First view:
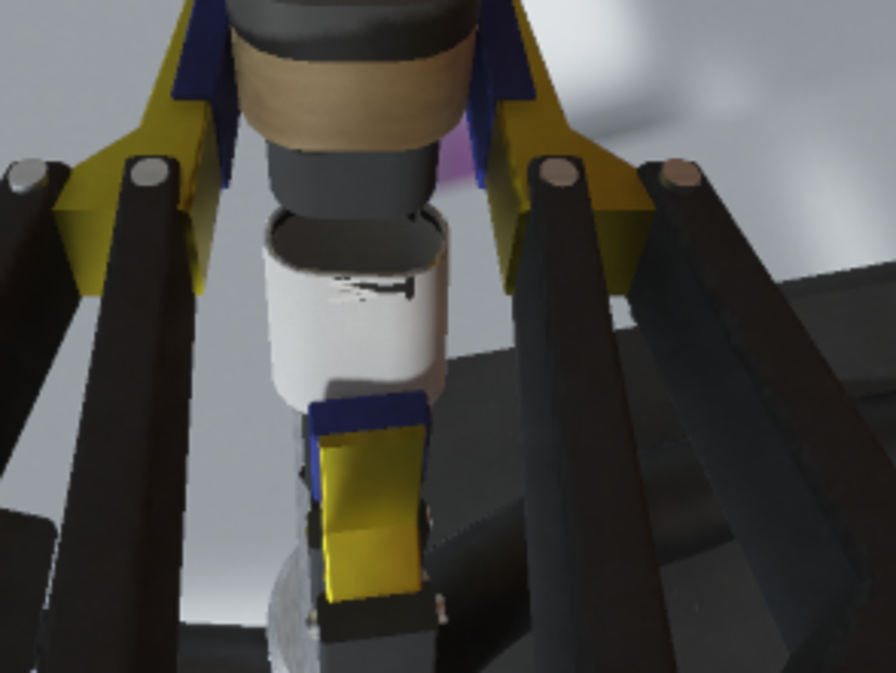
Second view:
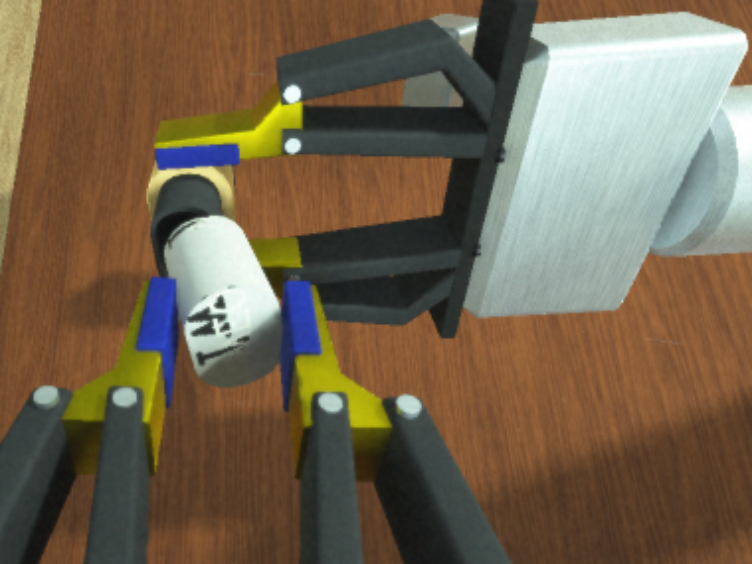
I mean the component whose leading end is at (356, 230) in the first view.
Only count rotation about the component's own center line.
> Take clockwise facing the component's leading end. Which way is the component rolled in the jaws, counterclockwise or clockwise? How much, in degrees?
10° clockwise

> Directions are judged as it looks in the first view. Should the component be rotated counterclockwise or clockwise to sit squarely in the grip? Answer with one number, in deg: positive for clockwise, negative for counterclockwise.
-10

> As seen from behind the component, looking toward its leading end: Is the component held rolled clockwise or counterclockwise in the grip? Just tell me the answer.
Counterclockwise

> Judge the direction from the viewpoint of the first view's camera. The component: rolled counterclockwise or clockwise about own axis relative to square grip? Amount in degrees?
10° clockwise
